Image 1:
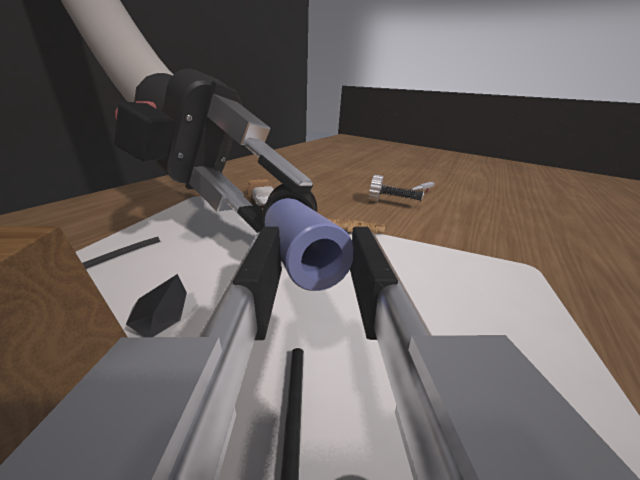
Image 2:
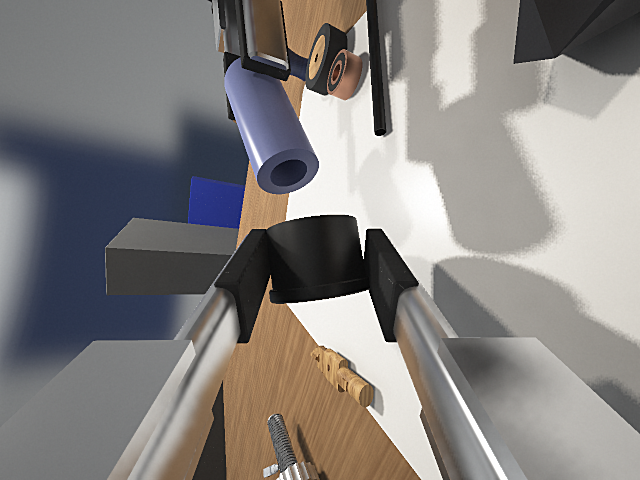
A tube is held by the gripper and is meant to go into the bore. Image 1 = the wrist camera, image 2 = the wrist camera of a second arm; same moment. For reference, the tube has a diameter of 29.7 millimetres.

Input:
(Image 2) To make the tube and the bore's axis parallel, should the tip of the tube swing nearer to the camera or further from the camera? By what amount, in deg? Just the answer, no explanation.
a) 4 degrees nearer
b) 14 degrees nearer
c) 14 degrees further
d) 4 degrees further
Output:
c
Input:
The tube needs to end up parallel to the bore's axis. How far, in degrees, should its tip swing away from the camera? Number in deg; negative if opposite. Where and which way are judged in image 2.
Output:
14
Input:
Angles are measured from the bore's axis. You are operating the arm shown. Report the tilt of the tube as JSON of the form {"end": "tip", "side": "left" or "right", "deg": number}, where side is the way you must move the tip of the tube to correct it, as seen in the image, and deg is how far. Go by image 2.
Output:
{"end": "tip", "side": "left", "deg": 13}
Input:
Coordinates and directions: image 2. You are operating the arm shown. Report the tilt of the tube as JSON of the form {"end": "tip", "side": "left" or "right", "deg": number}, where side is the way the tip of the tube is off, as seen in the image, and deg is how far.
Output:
{"end": "tip", "side": "right", "deg": 13}
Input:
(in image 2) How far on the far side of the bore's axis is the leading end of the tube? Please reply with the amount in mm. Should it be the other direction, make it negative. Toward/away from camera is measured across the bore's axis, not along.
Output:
-0.8
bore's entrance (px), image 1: x=288, y=218
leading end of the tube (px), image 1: x=288, y=221
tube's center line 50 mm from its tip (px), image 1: x=311, y=247
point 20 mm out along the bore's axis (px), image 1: x=285, y=227
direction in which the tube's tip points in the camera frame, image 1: [-0.33, -0.30, 0.89]
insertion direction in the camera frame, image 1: [-0.02, -0.40, 0.91]
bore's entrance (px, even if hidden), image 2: x=311, y=226
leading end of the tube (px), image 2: x=289, y=173
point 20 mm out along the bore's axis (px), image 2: x=305, y=184
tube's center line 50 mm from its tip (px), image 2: x=259, y=102
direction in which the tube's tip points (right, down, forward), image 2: [0.36, 0.86, -0.35]
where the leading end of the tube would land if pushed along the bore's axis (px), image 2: x=296, y=228
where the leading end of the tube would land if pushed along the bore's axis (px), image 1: x=291, y=210
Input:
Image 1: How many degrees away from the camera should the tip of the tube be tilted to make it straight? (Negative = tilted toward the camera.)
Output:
-11°
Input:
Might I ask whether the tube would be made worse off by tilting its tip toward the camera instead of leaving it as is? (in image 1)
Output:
No
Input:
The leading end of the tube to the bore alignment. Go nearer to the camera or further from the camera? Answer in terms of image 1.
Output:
further
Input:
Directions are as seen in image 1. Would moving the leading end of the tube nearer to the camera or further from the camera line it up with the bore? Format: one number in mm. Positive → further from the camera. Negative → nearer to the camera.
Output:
7.0
